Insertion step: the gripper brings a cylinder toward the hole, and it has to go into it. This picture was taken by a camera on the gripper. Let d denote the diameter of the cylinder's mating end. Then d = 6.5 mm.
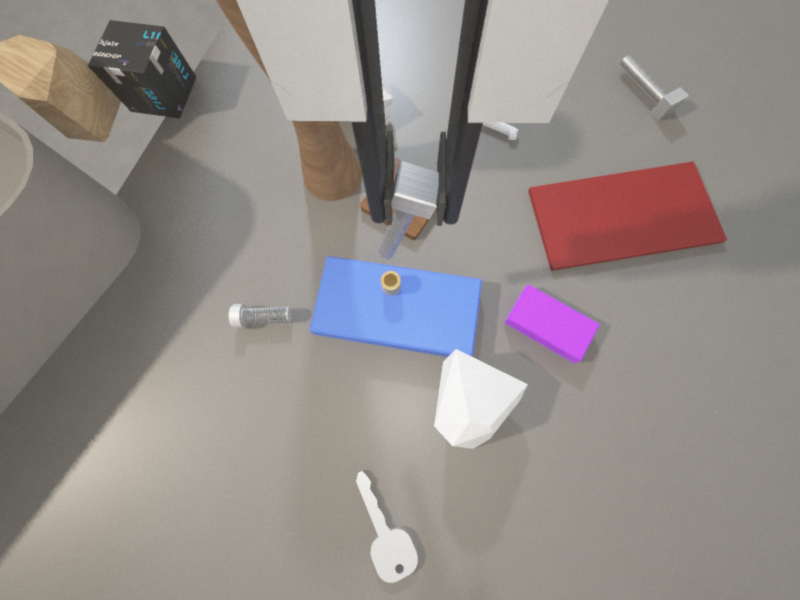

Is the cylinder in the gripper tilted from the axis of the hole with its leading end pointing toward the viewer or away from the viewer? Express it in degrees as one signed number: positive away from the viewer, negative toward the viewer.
-4

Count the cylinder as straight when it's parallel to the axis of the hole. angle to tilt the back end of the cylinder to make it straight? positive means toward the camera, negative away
+4°

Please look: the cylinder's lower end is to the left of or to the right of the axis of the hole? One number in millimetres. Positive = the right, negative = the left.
0.0

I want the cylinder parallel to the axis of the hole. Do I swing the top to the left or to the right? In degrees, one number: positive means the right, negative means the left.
-17

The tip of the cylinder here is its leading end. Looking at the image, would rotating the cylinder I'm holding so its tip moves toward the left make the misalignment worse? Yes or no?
Yes

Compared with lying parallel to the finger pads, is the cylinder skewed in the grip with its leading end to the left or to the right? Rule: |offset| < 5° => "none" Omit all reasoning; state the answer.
Left

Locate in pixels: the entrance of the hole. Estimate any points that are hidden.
[390, 279]

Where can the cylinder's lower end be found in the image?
[386, 251]

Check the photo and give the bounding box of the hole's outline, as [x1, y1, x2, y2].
[383, 273, 397, 286]

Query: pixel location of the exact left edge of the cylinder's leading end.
[378, 251]

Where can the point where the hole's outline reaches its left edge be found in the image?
[383, 280]

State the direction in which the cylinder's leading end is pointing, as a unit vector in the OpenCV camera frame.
[-0.25, 0.36, 0.90]

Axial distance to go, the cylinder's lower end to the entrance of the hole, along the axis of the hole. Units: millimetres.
35.5 mm

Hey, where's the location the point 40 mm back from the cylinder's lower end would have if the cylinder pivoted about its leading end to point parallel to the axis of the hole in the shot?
[378, 198]

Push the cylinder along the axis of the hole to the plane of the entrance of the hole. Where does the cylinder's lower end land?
[390, 280]

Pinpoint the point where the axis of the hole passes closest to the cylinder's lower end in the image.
[386, 251]
